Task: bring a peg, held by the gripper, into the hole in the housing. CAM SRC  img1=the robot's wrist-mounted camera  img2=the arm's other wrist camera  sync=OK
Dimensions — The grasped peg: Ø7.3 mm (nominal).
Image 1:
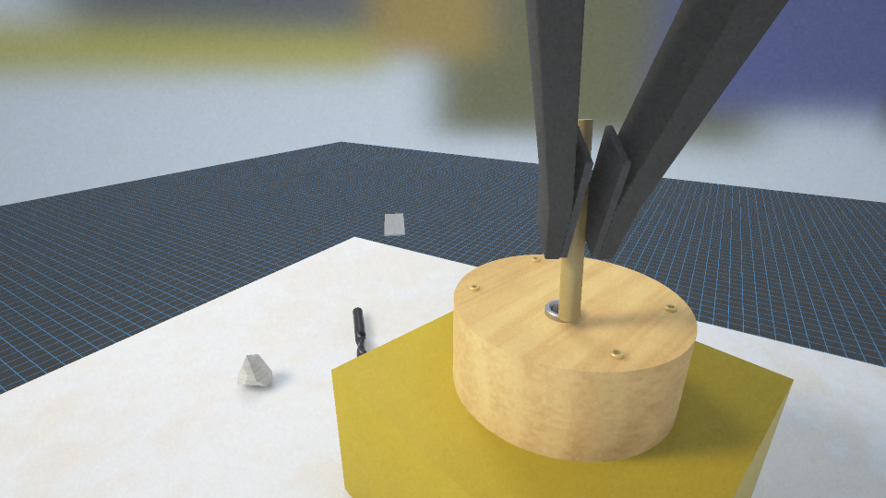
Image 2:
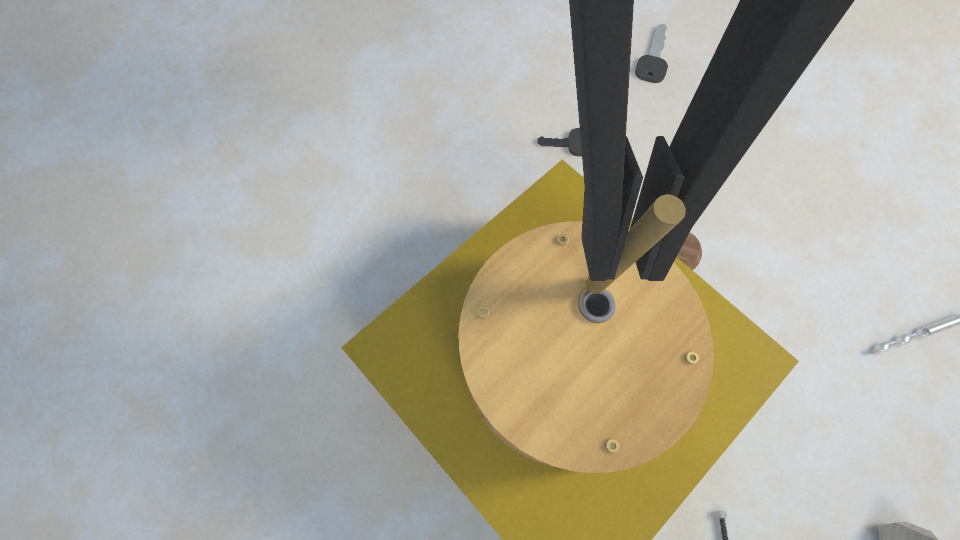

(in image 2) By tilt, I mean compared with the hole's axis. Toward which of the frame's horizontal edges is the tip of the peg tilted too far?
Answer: Toward the top edge

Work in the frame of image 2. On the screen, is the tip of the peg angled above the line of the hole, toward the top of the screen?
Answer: Yes

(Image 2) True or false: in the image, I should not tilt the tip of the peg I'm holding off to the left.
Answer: True

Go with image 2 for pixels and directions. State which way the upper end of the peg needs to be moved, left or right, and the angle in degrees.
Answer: Left, 1.9 degrees

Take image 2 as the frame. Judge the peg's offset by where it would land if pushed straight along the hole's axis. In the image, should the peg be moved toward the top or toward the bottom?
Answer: Bottom

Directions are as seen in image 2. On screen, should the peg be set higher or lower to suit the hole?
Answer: lower

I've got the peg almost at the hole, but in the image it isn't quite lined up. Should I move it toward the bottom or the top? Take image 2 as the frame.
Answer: bottom
